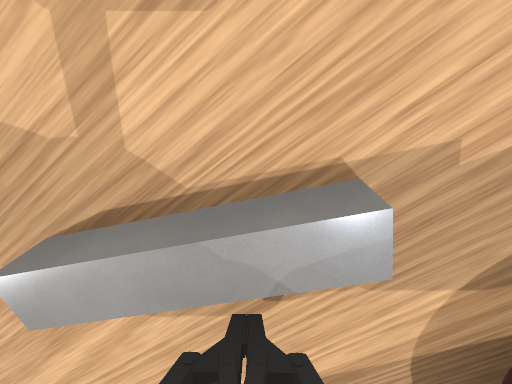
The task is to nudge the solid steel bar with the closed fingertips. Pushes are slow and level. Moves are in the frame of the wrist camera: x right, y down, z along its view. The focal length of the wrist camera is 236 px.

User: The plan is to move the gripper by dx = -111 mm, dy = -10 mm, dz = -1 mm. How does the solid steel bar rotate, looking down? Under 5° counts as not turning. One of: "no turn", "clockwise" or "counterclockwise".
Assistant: no turn
